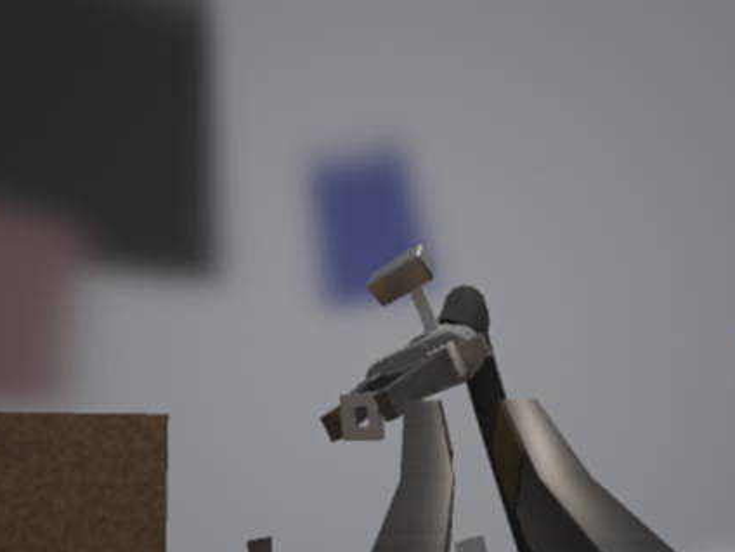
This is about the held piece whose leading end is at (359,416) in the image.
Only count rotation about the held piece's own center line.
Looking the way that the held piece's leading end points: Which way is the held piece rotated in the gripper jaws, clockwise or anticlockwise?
anticlockwise

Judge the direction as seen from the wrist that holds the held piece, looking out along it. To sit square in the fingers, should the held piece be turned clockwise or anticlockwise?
clockwise

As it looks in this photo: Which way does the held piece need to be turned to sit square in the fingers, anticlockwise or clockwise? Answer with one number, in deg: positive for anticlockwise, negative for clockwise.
15

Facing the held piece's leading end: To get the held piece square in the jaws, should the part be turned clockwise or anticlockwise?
anticlockwise
